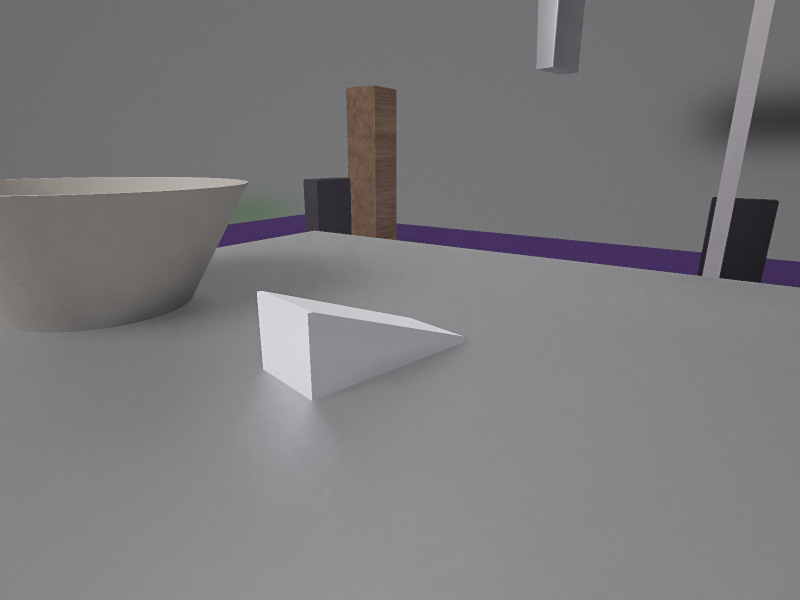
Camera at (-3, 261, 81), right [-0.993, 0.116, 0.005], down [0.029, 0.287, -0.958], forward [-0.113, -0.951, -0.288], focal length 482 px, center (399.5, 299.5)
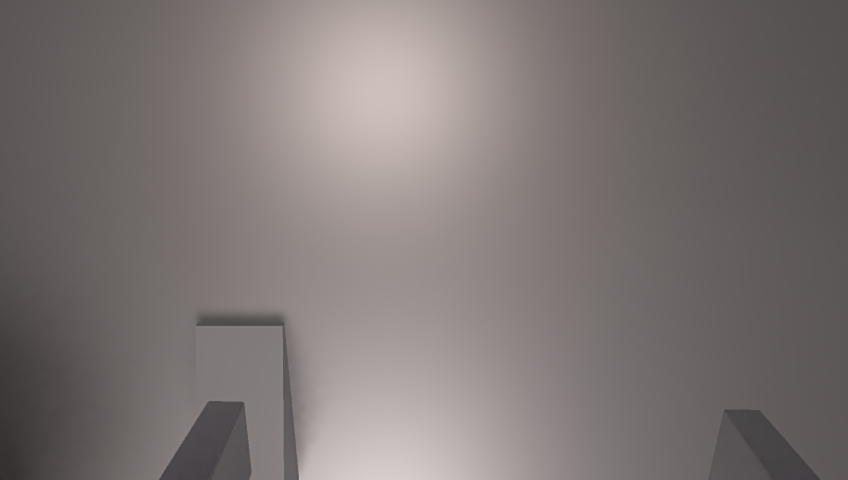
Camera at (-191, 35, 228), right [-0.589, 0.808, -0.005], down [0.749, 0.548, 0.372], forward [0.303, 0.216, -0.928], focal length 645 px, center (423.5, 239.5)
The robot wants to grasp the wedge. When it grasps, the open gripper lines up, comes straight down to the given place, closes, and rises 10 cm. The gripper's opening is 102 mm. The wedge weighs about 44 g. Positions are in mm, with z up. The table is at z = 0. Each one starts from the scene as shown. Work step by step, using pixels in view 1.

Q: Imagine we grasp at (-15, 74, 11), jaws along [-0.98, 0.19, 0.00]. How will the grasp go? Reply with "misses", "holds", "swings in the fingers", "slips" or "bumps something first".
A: Open fingertips: (255, 326) and (500, 333)
Their height above the table: 11 mm
Way in: clear.
The fingers overlap it by 16 mm from their tips.
They meet a corner or a slope.
That's too steep for friction to hold.
Answer: slips

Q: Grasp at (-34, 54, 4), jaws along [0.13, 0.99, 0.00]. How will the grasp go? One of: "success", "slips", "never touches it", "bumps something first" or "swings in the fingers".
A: Open fingertips: (416, 377) and (413, 297)
Their height above the table: 4 mm
Way in: clear.
The fingers overlap it by 15 mm from their tips.
They meet a corner or a slope.
That's too steep for friction to hold.
Answer: slips

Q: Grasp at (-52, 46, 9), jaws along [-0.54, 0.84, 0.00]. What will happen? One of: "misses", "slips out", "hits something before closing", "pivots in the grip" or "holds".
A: Open fingertips: (383, 288) and (539, 342)
Their height above the table: 9 mm
Way in: clear.
Between the pads: nothing. They close 5 mm short of it.
Answer: misses
